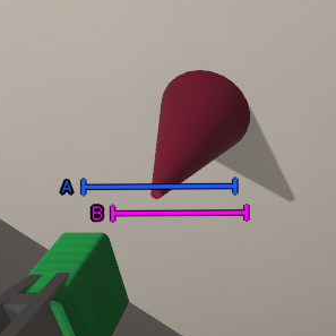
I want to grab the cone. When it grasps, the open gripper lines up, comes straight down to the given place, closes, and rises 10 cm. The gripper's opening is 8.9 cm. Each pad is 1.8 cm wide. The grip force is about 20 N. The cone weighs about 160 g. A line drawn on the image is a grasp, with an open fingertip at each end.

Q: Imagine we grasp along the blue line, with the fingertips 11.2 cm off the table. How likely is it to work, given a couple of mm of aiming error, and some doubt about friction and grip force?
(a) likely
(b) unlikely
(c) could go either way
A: a
